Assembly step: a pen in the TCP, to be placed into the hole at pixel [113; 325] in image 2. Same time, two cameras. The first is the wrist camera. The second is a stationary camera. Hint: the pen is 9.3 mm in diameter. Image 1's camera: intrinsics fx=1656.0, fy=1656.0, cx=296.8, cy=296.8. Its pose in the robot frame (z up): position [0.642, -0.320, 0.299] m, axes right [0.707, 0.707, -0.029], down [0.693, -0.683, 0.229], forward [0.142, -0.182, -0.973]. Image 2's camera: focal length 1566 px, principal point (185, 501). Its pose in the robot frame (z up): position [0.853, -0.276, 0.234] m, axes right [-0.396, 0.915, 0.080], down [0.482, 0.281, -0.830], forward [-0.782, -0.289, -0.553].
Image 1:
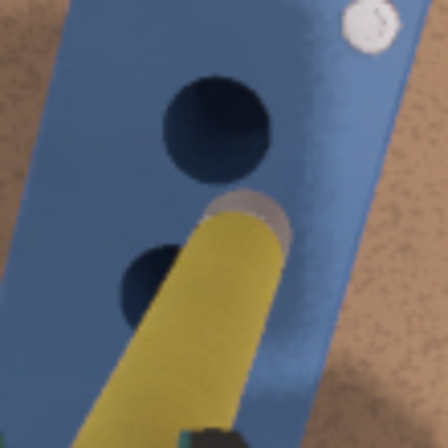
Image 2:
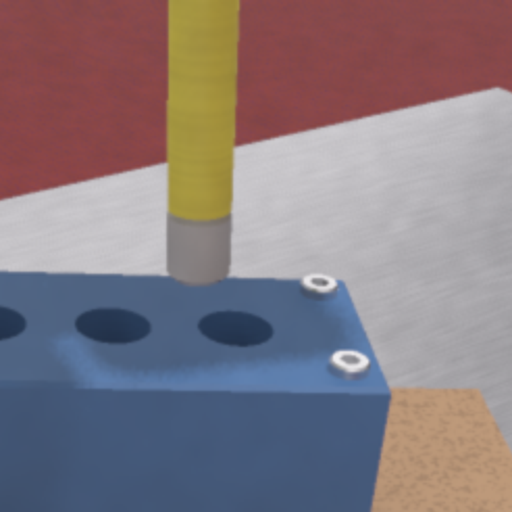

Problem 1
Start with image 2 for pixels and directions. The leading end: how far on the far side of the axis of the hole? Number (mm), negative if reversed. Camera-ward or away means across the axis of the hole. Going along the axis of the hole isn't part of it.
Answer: -4
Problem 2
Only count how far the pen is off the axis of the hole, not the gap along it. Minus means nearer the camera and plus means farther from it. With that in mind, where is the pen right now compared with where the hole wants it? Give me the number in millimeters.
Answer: -4 mm
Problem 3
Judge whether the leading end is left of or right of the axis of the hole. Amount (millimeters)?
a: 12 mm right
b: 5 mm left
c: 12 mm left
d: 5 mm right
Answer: a
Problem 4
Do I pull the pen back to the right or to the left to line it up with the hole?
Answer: left
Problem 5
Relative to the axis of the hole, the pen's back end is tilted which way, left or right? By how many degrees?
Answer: Left, 3.8°
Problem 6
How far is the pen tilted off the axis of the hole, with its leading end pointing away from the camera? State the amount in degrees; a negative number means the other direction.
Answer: -1.4
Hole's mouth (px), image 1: (172, 297)
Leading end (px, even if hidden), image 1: (245, 232)
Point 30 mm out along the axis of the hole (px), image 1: (139, 371)
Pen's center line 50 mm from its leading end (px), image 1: (172, 398)
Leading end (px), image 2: (198, 276)
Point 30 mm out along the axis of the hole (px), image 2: (124, 136)
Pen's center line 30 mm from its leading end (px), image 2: (202, 72)
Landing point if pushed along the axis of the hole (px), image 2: (191, 345)
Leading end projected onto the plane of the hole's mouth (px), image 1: (252, 212)
